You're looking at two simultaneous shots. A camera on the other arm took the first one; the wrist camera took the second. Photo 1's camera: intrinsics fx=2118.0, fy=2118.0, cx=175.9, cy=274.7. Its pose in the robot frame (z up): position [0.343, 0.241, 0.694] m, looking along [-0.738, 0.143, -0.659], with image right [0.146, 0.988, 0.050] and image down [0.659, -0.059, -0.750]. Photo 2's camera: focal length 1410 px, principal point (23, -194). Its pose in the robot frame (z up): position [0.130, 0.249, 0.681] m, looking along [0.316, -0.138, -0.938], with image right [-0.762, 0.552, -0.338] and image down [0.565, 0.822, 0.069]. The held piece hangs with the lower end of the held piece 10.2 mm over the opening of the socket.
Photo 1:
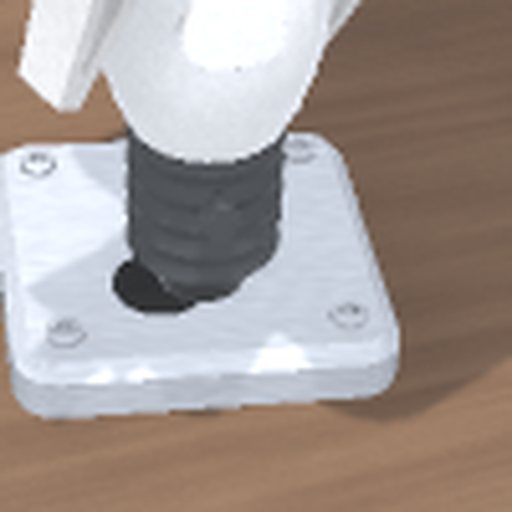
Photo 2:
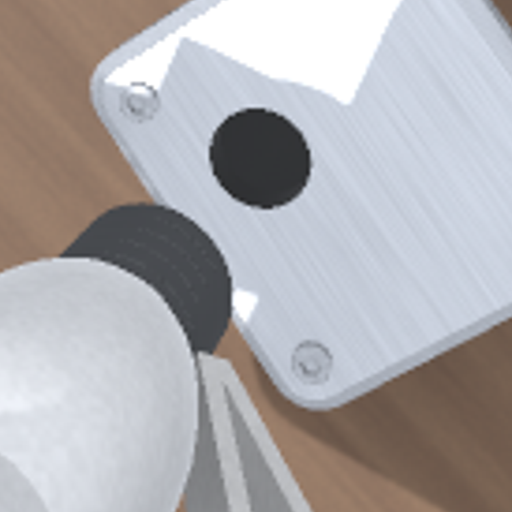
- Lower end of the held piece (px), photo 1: (201, 274)
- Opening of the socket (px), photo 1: (159, 283)
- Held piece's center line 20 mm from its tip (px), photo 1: (206, 115)
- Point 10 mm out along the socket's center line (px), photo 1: (163, 211)
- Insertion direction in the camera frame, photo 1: [-0.05, 0.75, 0.66]
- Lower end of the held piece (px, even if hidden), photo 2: (166, 265)
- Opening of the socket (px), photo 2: (259, 158)
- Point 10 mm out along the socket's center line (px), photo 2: (240, 191)
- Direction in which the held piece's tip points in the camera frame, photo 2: [0.36, -0.04, 0.93]
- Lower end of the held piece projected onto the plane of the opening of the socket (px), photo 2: (190, 227)
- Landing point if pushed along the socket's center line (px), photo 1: (195, 348)

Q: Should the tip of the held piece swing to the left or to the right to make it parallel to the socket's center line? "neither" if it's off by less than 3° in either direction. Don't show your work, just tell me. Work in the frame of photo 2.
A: neither

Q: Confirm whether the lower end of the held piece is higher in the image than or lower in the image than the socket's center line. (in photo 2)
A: Lower

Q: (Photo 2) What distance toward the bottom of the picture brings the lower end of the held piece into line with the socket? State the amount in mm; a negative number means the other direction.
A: -7.9

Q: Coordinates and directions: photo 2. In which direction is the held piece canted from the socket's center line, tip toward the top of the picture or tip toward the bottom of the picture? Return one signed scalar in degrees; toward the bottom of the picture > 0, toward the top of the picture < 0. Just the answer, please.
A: 1

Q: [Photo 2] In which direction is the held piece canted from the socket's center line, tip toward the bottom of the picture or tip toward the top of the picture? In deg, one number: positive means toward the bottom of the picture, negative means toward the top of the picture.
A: 1

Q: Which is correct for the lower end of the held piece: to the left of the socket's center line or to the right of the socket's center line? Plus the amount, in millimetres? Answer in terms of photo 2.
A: 6.9 mm left
